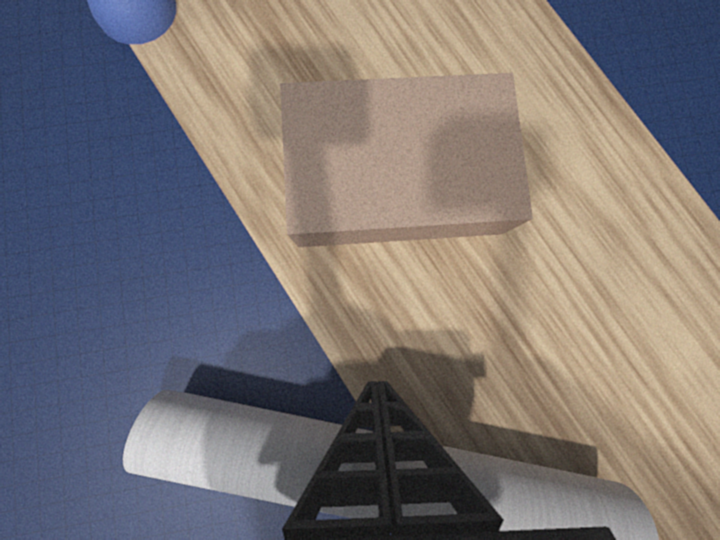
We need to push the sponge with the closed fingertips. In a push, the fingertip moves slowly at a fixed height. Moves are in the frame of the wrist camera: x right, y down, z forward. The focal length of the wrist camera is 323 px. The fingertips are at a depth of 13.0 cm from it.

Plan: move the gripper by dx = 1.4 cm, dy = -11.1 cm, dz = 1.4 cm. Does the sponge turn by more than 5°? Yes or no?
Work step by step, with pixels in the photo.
The push goes from [377, 389] to [406, 128].
In the photo, it goes mostly up.
The center of mass is at [399, 165]. Projected to the push's height, it's at [402, 155].
The push's line passes through the center of mass.
Pushing up, through the center of mass, slides it with almost no turn.
Answer: No

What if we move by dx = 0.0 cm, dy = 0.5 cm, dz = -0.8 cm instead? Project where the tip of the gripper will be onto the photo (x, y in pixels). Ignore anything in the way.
[378, 410]

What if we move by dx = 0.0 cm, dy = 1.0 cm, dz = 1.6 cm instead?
[375, 397]

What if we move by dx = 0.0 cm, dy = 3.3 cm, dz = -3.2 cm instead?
[382, 537]

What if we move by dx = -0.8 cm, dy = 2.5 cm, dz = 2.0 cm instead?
[357, 427]

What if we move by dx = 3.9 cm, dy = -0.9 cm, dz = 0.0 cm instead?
[472, 367]
